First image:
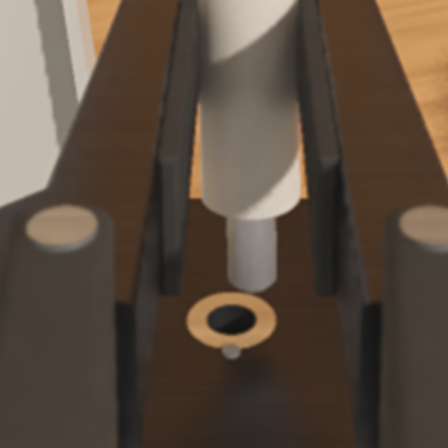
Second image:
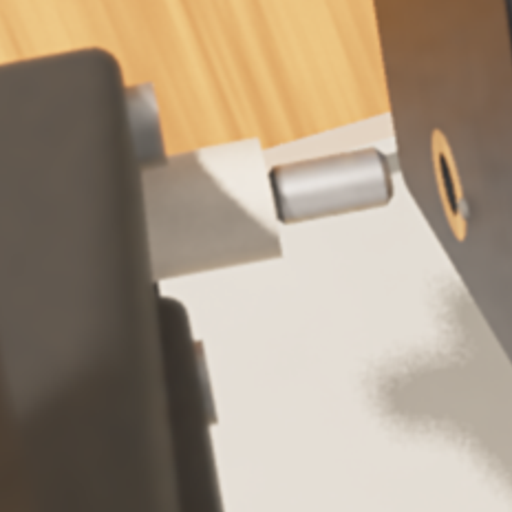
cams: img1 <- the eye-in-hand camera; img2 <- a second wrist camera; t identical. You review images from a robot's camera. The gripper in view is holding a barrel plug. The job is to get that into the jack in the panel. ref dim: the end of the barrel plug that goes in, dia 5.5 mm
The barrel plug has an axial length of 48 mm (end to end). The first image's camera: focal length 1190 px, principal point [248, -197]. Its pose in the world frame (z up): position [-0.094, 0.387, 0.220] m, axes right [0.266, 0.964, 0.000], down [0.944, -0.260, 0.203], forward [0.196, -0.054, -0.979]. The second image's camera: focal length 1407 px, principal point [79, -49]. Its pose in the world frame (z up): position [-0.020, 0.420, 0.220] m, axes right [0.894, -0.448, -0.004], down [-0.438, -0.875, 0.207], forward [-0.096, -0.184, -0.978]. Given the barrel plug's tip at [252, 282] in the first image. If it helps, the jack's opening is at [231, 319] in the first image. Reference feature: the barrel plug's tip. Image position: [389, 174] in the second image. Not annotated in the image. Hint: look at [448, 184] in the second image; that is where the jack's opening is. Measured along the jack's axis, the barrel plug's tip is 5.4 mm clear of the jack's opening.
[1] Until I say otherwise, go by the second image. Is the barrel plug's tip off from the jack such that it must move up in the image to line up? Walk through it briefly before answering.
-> Leading end at [389, 174], jack at [448, 184]
Gap along the axis ≈ 5.4 mm
Pushed straight in, it lands at [447, 163]
Its miss has a component of 20.4 px up in the image
Scale that way ≈ 11.15 px/mm
Offset = 20.4 / 11.15 = 1.8 mm
=> No

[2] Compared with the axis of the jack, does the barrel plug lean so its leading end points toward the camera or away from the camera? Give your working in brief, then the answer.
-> If it were straight, the barrel plug would be seen about 82° from end-on
It's seen about 84° from end-on
Its back end leans 84 - 82 = 2° away from the camera, so its leading end points toward the camera
=> Toward
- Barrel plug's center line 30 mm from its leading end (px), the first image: [248, 33]
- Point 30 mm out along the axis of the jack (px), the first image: [230, 78]
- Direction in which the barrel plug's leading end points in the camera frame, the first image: [0.02, 0.98, 0.18]
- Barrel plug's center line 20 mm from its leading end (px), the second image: [173, 215]
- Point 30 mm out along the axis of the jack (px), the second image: [128, 243]
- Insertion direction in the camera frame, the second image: [0.98, -0.19, -0.04]
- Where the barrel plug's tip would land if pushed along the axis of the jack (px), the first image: [252, 324]
